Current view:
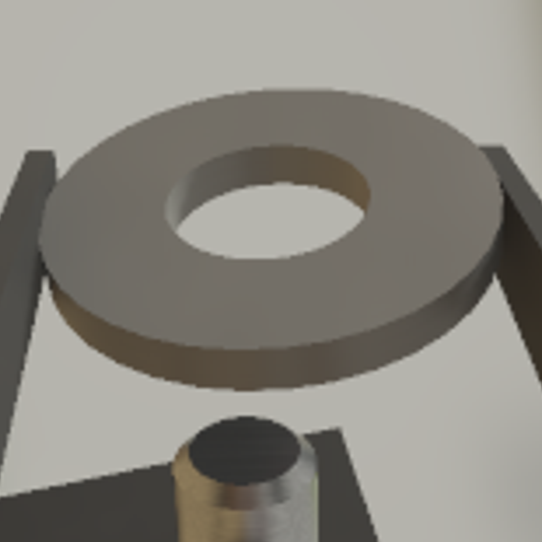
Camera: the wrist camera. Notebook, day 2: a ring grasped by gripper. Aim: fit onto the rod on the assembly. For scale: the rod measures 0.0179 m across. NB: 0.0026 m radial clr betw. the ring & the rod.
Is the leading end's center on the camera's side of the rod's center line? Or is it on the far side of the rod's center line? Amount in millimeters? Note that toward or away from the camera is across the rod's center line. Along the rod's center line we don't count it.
1.0 mm to the far side
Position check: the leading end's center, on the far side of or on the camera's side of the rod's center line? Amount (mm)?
1.0 mm to the far side
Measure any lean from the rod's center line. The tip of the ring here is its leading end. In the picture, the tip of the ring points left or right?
right
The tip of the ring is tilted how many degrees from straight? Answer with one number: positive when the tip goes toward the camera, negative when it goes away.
-8°
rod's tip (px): (244, 449)
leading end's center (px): (271, 238)
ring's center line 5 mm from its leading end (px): (267, 202)
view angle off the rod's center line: 53°
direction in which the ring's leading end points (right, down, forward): [0.10, 0.86, 0.51]
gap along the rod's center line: 28.4 mm
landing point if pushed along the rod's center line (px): (277, 443)
